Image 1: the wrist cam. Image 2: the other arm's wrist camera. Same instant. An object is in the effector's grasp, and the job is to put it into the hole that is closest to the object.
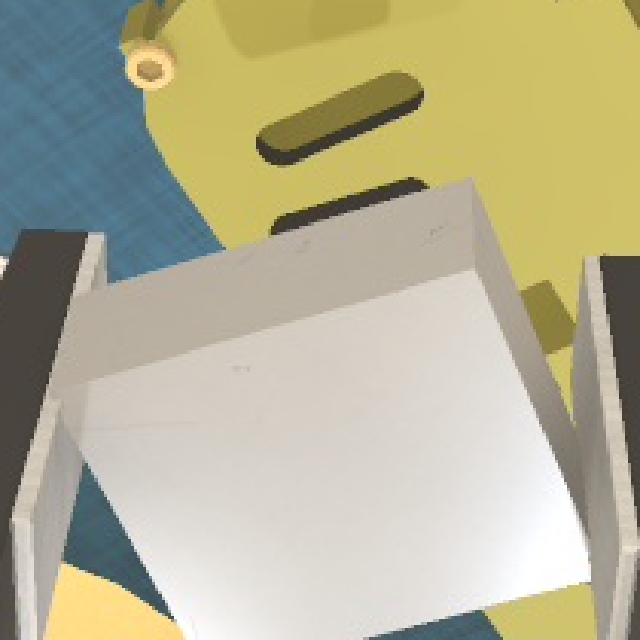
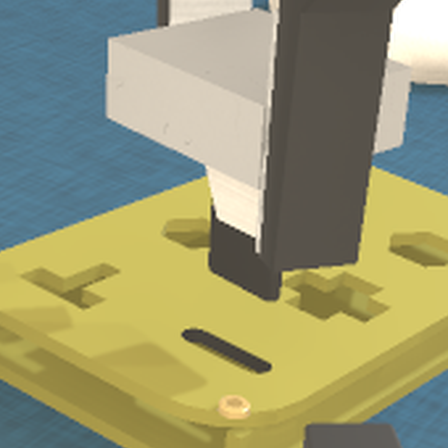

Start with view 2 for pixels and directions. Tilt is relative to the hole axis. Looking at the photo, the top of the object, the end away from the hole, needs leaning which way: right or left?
right

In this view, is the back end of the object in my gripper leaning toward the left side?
Yes

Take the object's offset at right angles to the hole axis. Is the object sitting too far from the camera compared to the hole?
Yes

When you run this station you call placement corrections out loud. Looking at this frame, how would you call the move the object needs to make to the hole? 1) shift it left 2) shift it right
1

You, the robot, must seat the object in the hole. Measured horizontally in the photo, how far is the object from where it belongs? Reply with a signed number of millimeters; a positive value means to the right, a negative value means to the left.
+1.6 mm

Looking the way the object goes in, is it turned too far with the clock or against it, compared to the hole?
With it

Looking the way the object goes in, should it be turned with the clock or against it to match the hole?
Against it

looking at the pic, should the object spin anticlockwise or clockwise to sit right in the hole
anticlockwise

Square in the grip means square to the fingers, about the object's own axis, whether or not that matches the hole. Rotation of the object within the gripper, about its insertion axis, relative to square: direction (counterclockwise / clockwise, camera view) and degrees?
counterclockwise, 22.8°

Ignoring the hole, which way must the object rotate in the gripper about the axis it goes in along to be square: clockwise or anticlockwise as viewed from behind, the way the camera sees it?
clockwise
